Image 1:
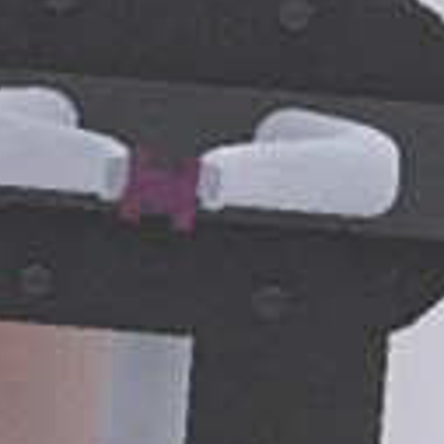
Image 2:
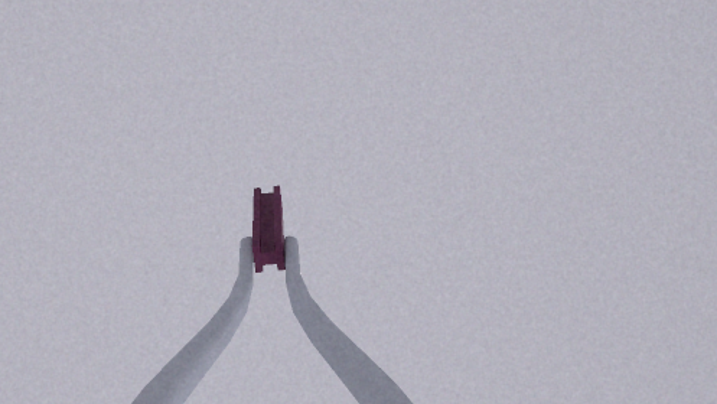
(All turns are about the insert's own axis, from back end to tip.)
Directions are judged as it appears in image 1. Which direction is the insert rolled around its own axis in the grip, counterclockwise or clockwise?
Clockwise

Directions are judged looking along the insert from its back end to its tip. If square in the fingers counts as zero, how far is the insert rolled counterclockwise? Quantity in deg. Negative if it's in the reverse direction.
6

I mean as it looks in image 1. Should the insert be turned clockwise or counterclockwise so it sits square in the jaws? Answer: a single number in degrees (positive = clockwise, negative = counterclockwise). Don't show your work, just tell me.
-6
